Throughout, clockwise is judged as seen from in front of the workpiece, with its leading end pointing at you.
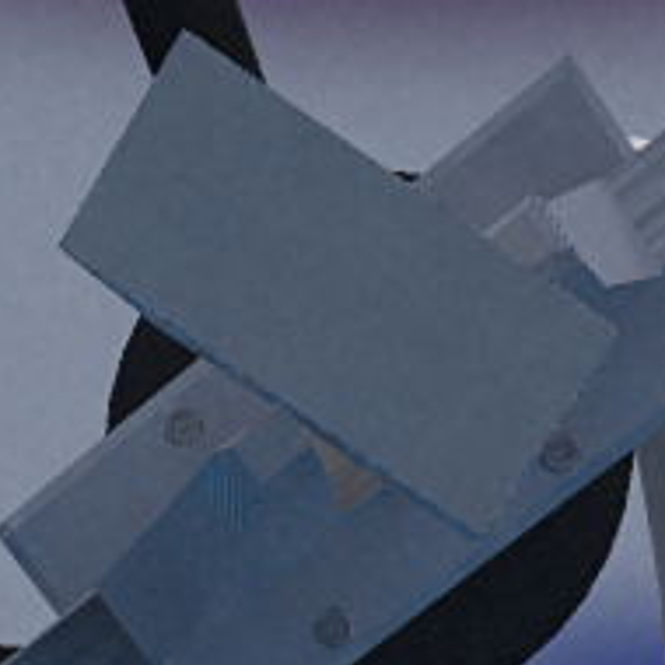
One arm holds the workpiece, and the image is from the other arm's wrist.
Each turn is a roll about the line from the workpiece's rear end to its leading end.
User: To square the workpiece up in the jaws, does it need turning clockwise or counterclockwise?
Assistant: Clockwise
